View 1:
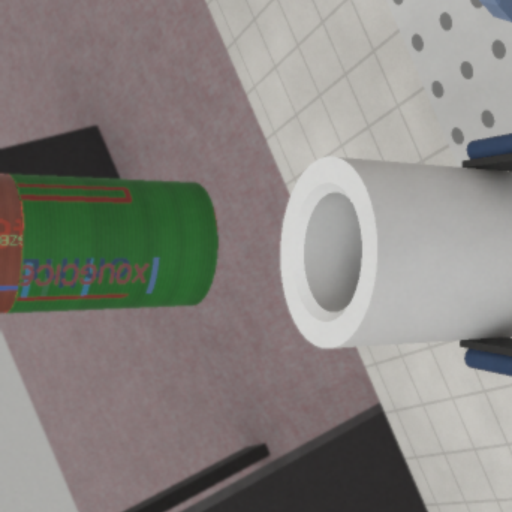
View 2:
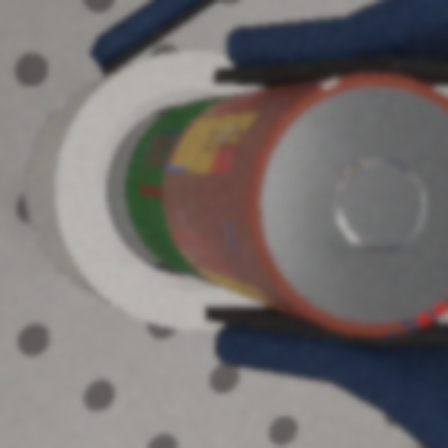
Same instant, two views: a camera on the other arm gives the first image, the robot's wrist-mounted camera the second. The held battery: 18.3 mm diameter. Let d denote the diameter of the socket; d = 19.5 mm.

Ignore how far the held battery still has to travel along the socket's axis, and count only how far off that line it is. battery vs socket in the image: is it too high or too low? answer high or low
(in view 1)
high
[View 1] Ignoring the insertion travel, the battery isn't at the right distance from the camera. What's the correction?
Bring it closer to the camera.
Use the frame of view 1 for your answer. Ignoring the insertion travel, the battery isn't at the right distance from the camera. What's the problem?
It's too far from the camera.
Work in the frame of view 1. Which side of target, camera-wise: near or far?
Far.
